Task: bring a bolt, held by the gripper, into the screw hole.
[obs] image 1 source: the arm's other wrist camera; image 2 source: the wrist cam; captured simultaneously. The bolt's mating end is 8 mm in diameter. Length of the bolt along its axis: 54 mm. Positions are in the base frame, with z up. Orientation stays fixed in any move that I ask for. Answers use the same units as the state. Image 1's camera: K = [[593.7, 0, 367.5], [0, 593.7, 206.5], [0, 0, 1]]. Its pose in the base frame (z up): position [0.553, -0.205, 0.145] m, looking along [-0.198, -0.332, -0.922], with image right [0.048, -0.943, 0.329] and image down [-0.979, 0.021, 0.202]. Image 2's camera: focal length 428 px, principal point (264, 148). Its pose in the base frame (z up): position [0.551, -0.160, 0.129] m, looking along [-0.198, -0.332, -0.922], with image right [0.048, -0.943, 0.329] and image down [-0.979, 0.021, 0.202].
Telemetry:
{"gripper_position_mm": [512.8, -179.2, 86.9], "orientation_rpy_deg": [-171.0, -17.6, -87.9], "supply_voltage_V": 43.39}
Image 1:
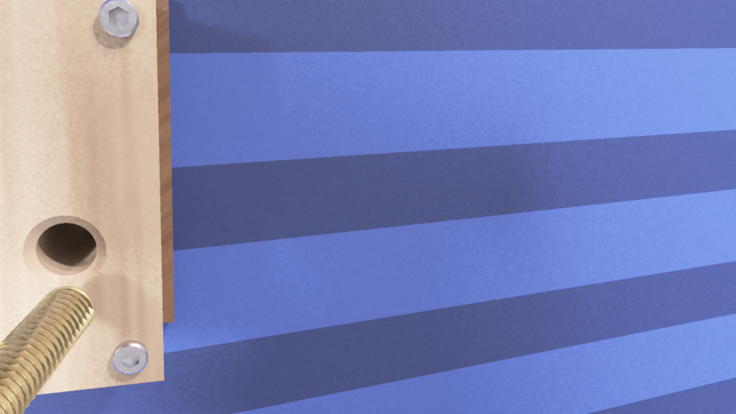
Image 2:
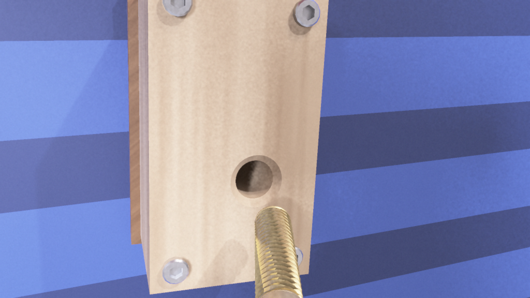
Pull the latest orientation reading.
[-171.0, -17.6, -87.9]

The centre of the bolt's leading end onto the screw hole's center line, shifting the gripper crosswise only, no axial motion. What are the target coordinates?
[519.5, -177.8, 86.9]
